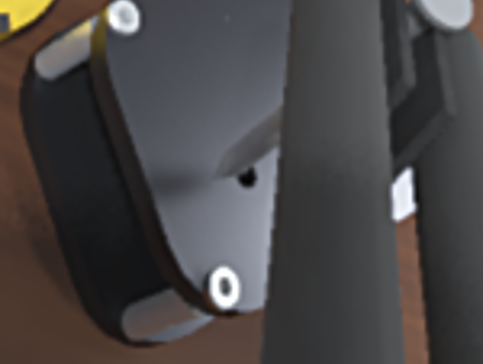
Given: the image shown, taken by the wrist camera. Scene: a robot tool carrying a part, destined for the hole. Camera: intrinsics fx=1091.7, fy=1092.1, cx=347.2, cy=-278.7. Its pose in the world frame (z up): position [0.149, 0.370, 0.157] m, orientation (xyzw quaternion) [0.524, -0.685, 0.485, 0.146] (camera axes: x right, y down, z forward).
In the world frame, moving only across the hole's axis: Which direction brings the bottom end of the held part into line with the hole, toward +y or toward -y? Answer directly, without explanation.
-y
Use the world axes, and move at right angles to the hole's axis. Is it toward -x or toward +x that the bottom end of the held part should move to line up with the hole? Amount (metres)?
0.0015 m -x
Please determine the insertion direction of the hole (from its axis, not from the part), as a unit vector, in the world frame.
[0.00, 0.00, -1.00]
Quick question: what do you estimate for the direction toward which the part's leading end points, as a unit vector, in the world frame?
[-0.15, -0.09, -0.98]
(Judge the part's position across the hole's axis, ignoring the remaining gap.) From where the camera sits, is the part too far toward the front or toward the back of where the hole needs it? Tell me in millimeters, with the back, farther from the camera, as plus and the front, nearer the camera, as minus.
-7.0 mm
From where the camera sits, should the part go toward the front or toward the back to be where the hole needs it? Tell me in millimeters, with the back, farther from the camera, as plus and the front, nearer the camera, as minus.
+7.0 mm
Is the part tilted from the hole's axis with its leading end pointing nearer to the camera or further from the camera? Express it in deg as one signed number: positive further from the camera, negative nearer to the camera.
5
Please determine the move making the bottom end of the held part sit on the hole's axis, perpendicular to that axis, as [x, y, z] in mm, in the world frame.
[-1.5, -7.0, 0.0]
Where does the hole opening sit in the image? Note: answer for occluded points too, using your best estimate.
(246, 174)
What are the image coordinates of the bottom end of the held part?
(213, 178)
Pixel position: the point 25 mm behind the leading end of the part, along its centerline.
(305, 105)
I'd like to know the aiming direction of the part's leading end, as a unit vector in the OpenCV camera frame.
[-0.58, 0.63, 0.51]
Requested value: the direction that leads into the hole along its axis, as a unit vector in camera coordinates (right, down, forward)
[-0.71, 0.51, 0.49]
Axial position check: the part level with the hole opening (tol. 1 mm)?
yes
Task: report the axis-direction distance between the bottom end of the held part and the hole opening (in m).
0.0002
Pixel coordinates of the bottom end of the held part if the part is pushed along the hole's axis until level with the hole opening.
(212, 179)
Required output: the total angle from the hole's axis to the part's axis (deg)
10
